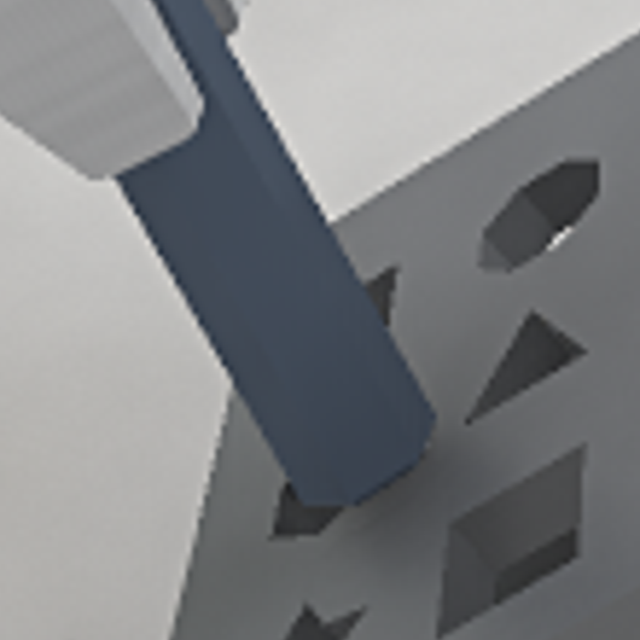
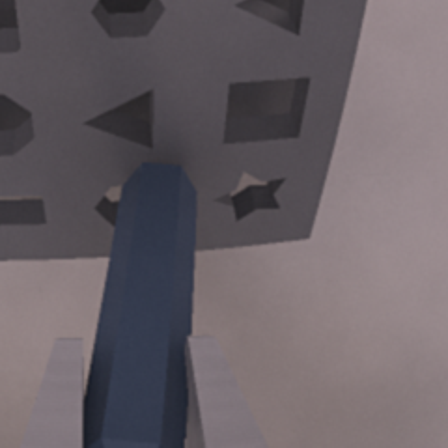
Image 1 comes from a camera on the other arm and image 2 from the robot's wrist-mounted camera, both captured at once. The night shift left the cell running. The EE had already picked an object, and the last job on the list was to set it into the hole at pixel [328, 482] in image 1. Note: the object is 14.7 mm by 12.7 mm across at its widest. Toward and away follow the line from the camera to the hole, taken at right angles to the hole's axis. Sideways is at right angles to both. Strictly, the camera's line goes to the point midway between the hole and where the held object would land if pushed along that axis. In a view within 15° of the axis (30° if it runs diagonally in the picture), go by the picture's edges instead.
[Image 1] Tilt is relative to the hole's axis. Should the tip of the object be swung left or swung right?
It should be swung right.

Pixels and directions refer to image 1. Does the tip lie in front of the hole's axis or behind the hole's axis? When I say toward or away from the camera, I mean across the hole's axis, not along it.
In front

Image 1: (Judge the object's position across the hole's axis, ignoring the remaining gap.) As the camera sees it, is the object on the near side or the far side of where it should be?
the near side

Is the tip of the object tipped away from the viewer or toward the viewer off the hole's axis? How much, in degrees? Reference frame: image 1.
4 deg toward

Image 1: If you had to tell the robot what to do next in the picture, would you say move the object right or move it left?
I'd say move it left.

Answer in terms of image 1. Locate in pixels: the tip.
(375, 468)

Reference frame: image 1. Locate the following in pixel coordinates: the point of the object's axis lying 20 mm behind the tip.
(277, 296)

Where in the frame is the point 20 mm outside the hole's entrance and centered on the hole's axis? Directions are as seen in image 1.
(199, 347)

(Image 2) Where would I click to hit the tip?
(160, 186)

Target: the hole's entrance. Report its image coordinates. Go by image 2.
(130, 206)

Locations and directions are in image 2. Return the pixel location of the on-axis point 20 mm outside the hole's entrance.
(138, 286)

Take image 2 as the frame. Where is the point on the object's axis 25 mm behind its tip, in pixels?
(150, 278)

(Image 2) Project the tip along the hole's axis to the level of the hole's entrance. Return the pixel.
(159, 179)

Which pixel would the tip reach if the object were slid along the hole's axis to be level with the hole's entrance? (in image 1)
(387, 481)
